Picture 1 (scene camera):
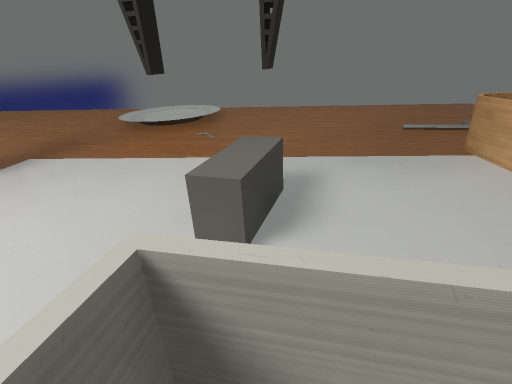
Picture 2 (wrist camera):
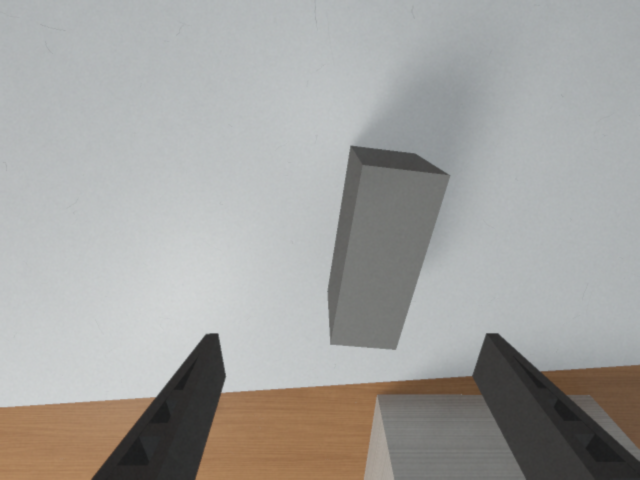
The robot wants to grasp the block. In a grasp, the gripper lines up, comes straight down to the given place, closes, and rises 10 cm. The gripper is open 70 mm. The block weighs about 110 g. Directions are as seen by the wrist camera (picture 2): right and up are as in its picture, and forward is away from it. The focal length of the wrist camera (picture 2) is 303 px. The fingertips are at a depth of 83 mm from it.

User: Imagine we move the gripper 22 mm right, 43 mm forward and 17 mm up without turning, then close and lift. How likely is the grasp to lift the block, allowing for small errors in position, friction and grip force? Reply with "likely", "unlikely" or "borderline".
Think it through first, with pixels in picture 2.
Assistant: Open fingertips: (309, 276) and (477, 276)
Their height above the table: 49 mm
Way in: clear.
Between the pads: nothing. They close 5 mm short of it.
Answer: unlikely

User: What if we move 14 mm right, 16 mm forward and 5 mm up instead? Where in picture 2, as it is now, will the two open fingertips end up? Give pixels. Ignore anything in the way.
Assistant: (281, 321) and (496, 321)

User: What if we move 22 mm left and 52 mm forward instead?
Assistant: (211, 310) and (369, 310)

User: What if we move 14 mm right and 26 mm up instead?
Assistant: (273, 260) and (528, 261)

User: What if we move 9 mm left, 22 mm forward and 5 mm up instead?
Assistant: (218, 316) and (420, 316)

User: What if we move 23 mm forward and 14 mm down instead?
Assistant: (243, 372) and (444, 372)

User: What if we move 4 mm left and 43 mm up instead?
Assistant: (206, 197) and (462, 199)
